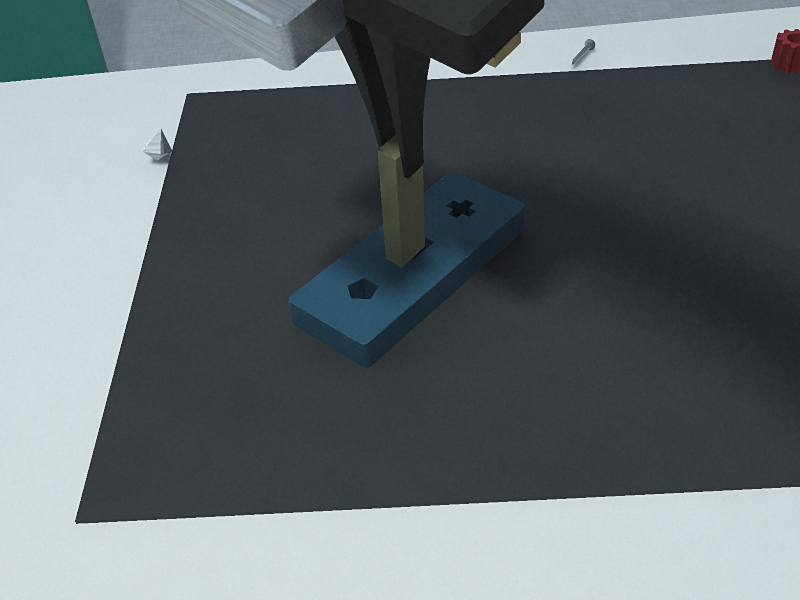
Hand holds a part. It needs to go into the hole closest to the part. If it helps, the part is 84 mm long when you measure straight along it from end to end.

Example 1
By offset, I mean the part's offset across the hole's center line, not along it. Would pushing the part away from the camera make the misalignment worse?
No
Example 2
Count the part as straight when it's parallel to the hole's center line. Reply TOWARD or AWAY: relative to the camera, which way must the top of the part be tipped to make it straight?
AWAY
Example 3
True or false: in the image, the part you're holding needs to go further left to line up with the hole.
False
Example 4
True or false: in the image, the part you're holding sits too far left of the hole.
True
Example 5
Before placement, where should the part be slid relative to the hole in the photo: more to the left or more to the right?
It should be slid more to the right.
